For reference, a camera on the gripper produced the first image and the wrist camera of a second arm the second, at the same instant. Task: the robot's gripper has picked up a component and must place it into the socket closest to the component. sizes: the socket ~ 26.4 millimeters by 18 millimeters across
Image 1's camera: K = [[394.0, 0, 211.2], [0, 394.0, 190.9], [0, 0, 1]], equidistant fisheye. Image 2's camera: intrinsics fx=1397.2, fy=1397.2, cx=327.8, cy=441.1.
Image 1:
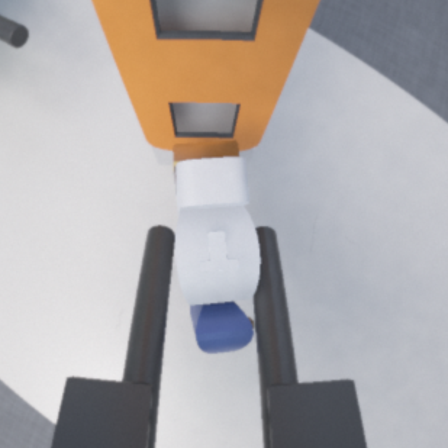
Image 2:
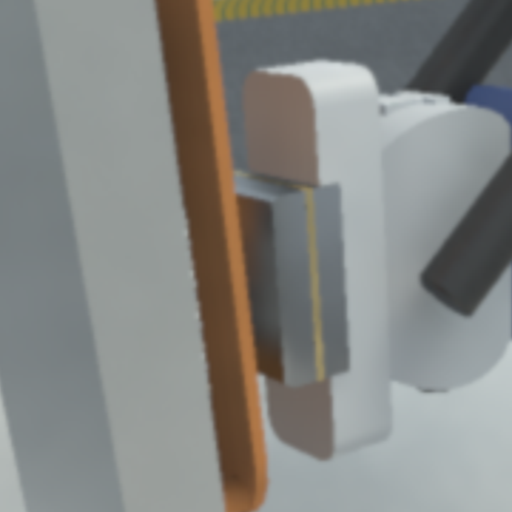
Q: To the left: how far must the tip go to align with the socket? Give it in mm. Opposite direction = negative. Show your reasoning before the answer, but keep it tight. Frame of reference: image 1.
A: Tip at (202, 152), socket at (204, 122)
Gap along the axis ≈ 9.1 mm
Pushed straight in, it lands at (202, 124)
Its miss has a component of 1.7 px to the left
Scale that way ≈ 3.29 px/mm
Offset = 1.7 / 3.29 = 0.5 mm
Answer: -0.5

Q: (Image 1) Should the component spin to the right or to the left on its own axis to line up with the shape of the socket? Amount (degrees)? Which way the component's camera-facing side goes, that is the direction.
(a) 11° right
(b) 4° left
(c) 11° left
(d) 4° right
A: b

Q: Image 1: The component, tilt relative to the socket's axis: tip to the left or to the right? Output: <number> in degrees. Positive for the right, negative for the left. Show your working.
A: Tip at (202, 152)
50 mm back along its center line: (216, 320)
If it were straight, that would be at (199, 323)
The difference has a component of 17.3 px to the right
At about 3.47 px/mm, that's 17.3 / 3.47 = 5.0 mm
Its tail end leans asin(5.0 / 50) = 6° that way, so its tip points to the left
Answer: -6

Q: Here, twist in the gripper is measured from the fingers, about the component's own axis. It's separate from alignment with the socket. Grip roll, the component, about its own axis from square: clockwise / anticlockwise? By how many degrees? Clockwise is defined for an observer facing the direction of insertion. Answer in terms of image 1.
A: Clockwise, 5°

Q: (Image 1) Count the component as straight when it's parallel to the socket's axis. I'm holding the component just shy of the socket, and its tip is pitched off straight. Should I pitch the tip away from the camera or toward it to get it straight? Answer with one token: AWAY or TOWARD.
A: AWAY

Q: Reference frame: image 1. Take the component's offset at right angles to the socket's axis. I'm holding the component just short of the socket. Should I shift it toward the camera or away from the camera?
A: I should shift it toward the camera.
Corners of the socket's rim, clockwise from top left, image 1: (171, 103), (237, 104), (231, 137), (177, 136)
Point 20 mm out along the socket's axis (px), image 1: (203, 186)
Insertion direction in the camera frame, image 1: [0.01, -0.98, 0.21]
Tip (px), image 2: (243, 283)
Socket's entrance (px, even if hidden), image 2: (179, 287)
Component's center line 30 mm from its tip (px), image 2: (412, 241)
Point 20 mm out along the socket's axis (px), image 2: (308, 249)
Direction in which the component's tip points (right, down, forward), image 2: [-0.80, 0.27, -0.54]
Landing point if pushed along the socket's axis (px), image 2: (183, 301)

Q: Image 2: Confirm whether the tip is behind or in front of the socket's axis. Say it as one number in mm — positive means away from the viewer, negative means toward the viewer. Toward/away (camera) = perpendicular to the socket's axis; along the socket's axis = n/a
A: 0.2

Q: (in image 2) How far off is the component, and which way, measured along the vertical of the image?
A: 1.9 mm toward the bottom

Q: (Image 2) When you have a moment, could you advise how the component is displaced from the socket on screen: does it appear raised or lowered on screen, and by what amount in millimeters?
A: Lowered, 1.9 mm

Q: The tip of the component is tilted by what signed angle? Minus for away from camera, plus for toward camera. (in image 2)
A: +7°

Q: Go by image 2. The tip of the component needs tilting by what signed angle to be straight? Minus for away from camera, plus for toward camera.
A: -7°
